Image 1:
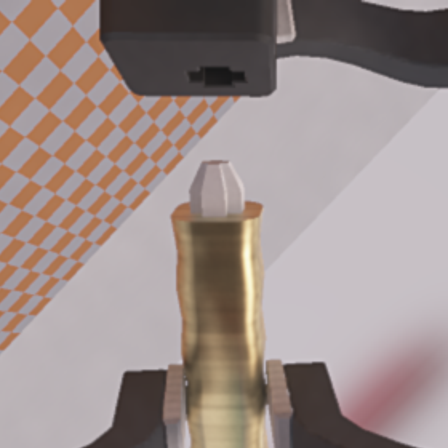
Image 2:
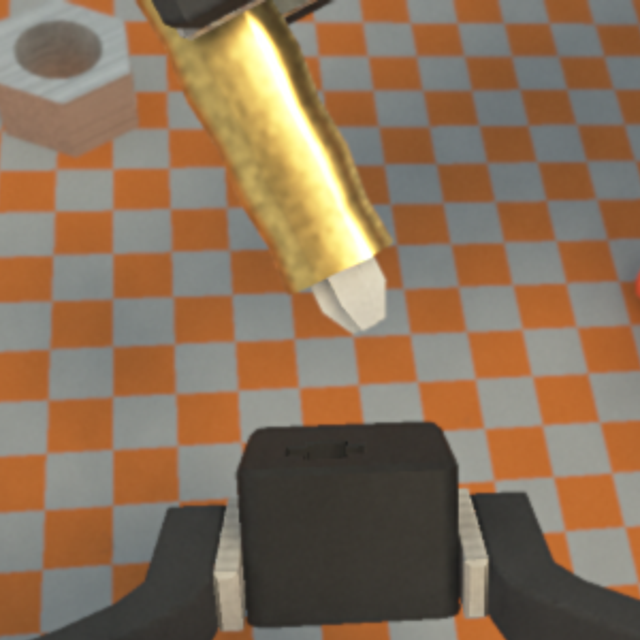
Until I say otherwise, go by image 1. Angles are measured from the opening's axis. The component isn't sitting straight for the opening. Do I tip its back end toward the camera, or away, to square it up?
Toward
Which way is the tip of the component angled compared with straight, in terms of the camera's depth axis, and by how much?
Toward the camera, 24°
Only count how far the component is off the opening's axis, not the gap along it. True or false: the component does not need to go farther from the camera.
False
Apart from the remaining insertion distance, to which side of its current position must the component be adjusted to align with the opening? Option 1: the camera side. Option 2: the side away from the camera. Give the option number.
2
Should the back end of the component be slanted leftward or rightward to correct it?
It should be slanted leftward.
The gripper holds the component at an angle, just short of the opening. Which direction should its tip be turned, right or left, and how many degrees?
Right, 3 degrees
